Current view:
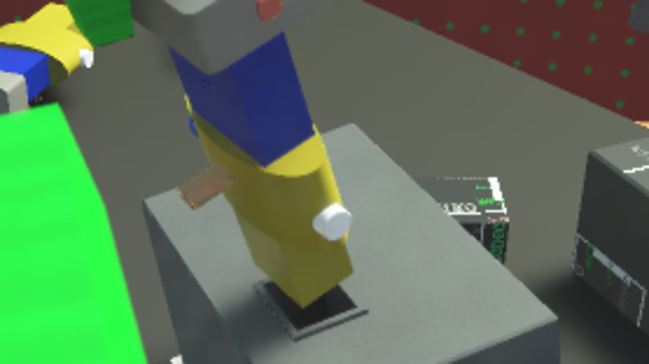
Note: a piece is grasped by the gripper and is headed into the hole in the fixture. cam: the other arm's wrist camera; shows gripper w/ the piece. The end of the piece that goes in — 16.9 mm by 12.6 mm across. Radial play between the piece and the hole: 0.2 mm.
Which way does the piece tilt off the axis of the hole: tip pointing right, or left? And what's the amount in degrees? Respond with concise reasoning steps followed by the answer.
Tip at (304, 270)
50 mm back along its center line: (234, 73)
If it were straight, that would be at (264, 46)
The difference has a component of 33.7 px left
At about 5.8 px/mm, that's 33.7 / 5.8 = 5.8 mm
Its tail end leans asin(5.8 / 50) = 7° that way, so its tip points right
So: 7° right
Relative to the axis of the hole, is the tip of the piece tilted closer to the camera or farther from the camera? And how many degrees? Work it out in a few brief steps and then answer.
If it were straight, the piece would be seen about 53° from end-on
It's seen about 46° from end-on
Its tail end leans 53 - 46 = 7° closer to the camera, so its tip points farther from the camera
So: 7° farther
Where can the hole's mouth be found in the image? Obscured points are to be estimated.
(309, 295)
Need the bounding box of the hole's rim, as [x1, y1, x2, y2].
[262, 262, 357, 331]
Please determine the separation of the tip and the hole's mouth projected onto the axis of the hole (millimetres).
5.9
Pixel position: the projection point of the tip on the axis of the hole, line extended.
(304, 272)
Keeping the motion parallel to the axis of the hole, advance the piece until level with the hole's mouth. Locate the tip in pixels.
(308, 293)
